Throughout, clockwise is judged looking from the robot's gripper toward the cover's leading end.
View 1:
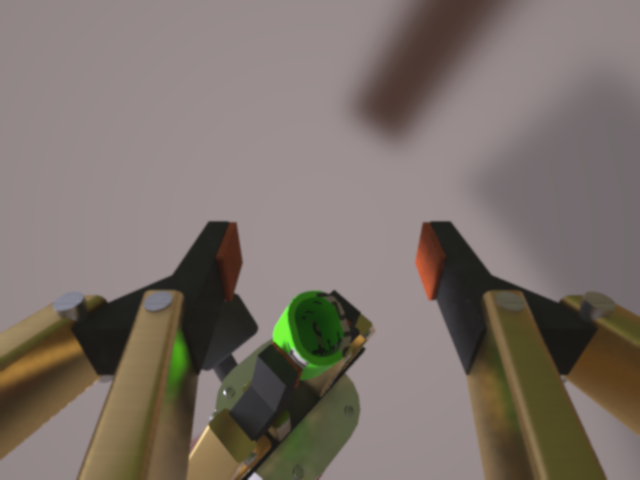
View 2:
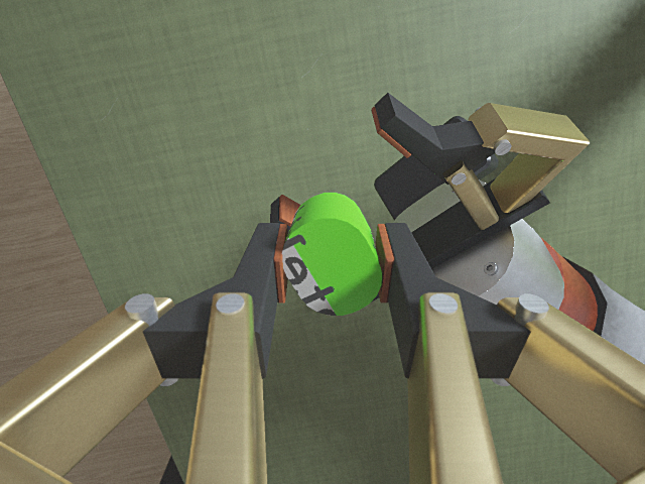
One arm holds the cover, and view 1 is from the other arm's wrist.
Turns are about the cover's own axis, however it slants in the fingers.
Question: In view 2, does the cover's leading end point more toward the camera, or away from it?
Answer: away

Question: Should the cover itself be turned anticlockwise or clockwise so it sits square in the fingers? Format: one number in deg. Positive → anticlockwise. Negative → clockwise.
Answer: -29
